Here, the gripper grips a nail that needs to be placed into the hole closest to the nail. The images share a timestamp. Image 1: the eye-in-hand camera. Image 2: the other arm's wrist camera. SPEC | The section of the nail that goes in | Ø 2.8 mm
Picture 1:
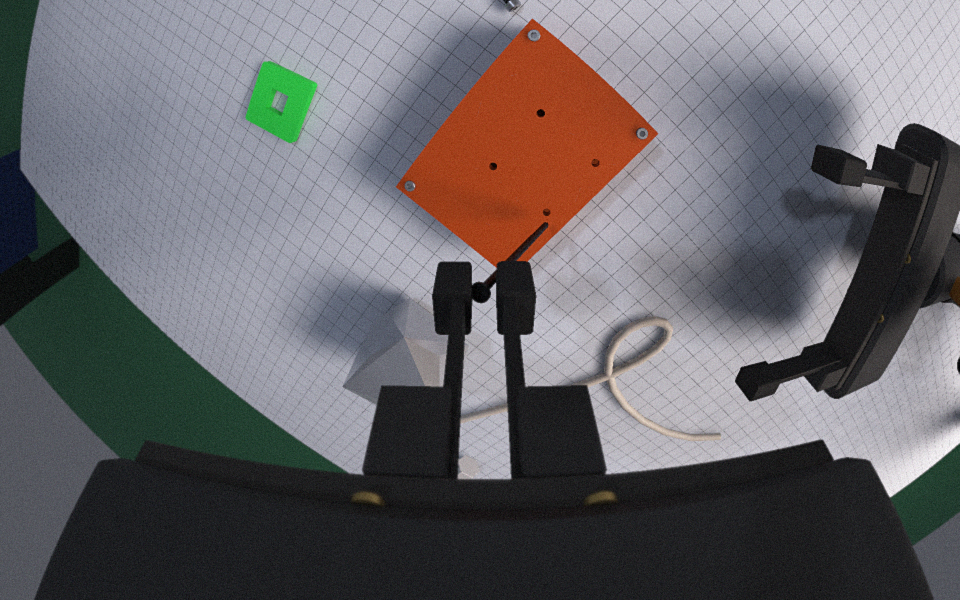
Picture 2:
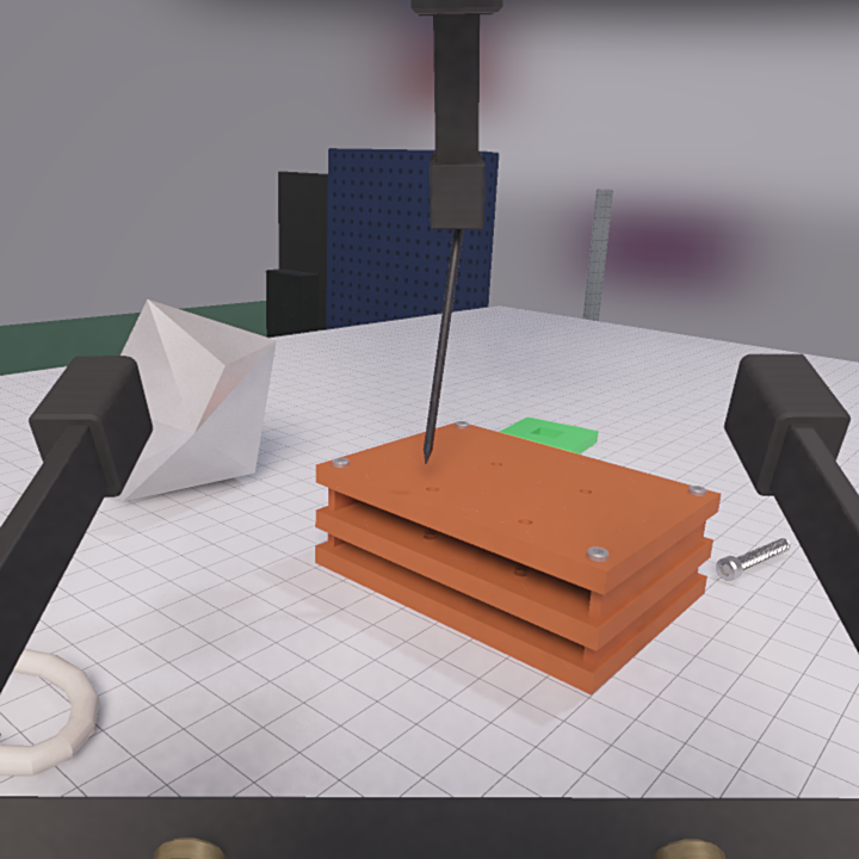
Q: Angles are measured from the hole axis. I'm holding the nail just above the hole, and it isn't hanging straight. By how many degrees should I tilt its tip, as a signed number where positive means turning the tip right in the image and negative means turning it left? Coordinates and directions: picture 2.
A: 5.0°
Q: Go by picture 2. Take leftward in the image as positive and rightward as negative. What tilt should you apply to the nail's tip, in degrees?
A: -5.0°
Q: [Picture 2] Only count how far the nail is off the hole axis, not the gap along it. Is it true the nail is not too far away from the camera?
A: Yes
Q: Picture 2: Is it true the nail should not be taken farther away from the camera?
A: No
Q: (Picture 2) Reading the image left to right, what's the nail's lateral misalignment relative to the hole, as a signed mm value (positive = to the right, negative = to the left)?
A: -2.3 mm
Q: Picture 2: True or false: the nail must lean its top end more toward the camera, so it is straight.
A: True
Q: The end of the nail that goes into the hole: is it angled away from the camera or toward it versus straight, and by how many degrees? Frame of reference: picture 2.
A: Toward the camera, 12.6°
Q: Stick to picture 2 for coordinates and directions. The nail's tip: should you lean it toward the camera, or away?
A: away
